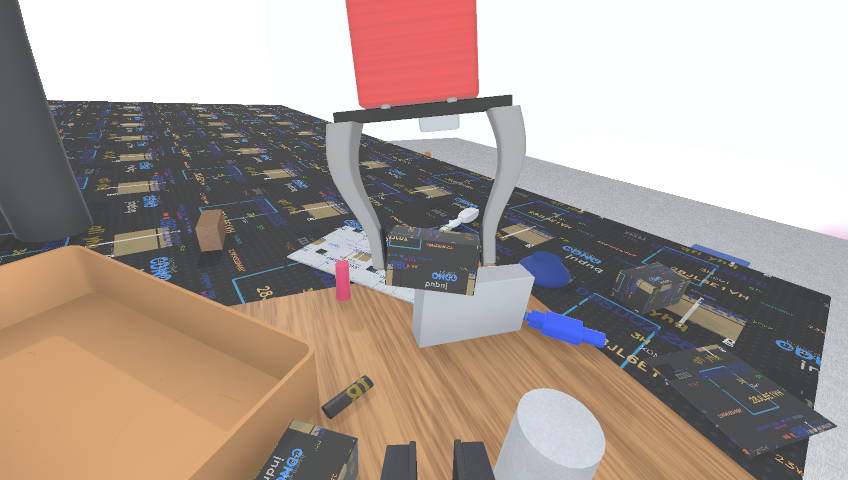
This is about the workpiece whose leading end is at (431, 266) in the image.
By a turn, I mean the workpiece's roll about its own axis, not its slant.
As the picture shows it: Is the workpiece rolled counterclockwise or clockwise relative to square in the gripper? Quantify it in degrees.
Clockwise, 10°
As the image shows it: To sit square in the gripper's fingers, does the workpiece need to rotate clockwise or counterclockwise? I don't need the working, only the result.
Counterclockwise
